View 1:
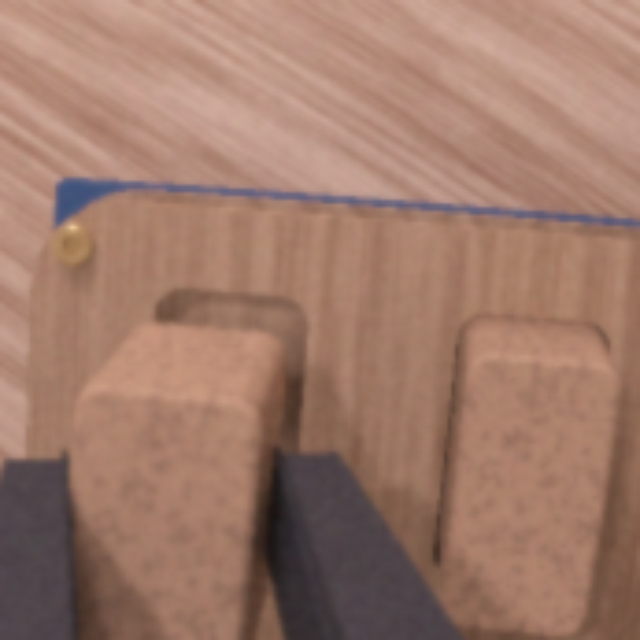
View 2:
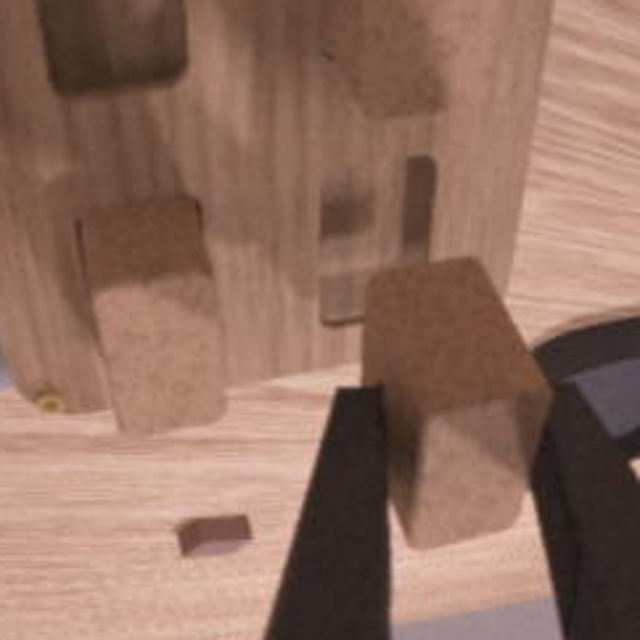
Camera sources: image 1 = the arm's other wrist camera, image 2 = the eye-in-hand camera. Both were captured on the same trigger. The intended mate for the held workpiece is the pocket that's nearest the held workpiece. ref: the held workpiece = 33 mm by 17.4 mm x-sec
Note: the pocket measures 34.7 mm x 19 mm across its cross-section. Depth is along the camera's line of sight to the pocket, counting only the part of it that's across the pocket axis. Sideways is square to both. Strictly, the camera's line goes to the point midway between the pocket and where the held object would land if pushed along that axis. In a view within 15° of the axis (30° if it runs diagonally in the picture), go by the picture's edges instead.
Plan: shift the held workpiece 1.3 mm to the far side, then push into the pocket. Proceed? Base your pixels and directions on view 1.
Yes. It's already straight, so go ahead.
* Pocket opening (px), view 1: (224, 428)
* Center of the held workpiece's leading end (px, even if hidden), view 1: (199, 470)
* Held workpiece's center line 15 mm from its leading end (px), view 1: (177, 518)
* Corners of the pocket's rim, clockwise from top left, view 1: (155, 285), (310, 298), (289, 564), (142, 548)
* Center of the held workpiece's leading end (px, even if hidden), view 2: (415, 342)
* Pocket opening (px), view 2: (376, 247)
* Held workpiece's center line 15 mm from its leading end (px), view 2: (450, 417)
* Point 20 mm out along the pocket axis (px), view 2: (415, 333)
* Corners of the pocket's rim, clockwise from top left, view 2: (319, 170), (440, 152), (423, 312), (318, 332)
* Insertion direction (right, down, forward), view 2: [-0.28, -0.66, 0.70]
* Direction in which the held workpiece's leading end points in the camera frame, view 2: [-0.28, -0.66, 0.70]
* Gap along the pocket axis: 20.4 mm
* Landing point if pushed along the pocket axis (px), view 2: (375, 253)
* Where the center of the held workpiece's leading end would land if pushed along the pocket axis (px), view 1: (224, 417)
